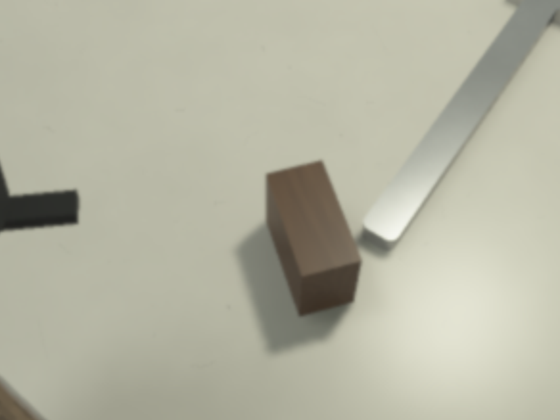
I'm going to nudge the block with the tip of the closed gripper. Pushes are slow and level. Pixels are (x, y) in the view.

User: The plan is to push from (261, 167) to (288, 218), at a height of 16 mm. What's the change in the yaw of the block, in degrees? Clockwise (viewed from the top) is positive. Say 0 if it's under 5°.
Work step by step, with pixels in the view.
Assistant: In the view, it goes mostly down.
The center of mass is at (310, 239). Projected to the push's height, it's at (309, 247).
The push's line passes through the center of mass.
Pushing down, through the center of mass, slides it with almost no turn.
Answer: 0
